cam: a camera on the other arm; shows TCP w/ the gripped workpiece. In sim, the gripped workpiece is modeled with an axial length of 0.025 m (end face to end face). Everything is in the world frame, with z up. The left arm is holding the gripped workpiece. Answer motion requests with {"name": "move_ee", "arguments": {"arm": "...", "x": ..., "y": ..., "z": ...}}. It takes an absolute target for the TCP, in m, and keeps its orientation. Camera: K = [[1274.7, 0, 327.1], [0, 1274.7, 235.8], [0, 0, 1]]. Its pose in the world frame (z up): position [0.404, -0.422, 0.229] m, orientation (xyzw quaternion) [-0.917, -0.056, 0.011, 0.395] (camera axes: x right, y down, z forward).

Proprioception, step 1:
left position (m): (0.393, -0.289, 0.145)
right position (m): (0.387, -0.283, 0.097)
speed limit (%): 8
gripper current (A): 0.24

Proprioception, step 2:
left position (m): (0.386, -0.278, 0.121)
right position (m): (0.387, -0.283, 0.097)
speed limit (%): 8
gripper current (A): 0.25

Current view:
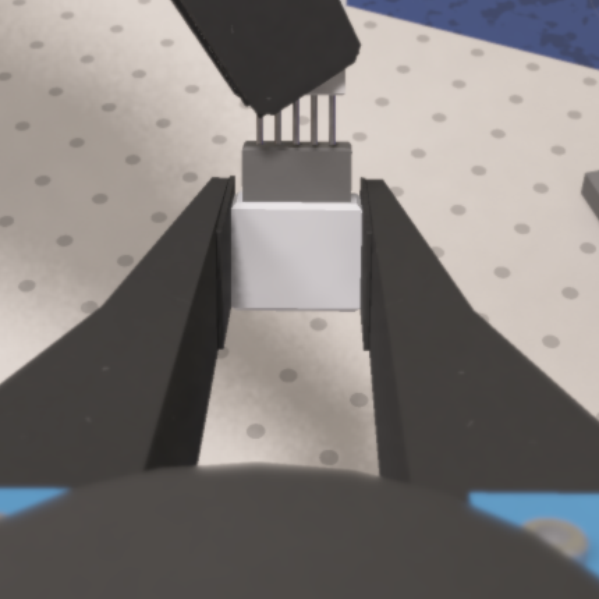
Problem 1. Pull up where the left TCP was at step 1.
(0.393, -0.289, 0.145)
